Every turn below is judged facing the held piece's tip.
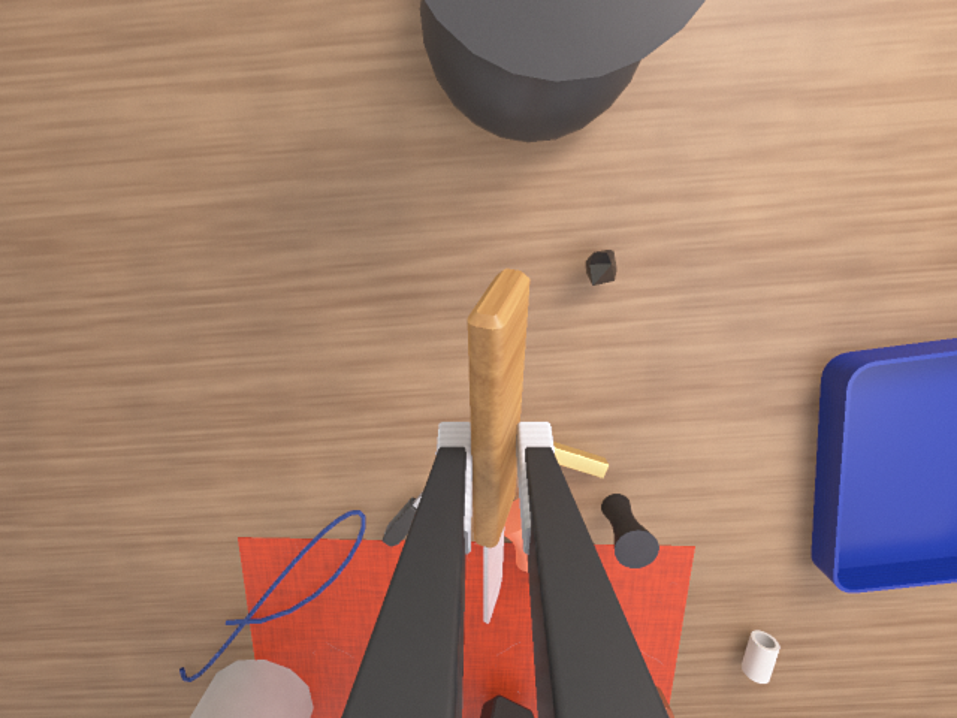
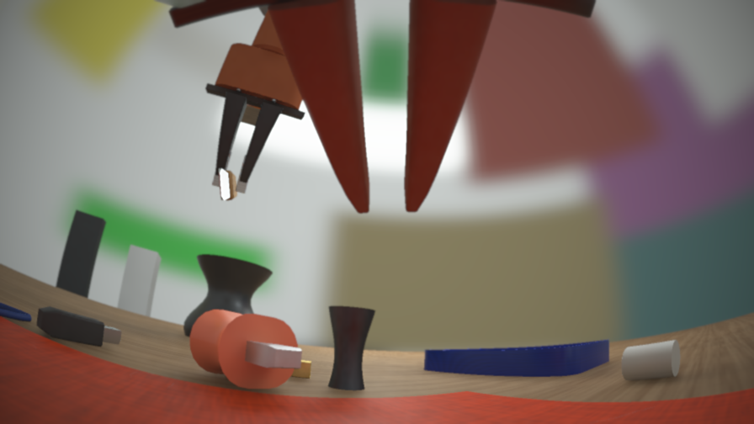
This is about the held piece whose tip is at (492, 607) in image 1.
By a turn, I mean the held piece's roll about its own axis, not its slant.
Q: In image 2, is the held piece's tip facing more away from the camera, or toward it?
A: Toward
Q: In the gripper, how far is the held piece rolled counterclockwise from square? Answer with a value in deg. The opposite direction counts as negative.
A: +20
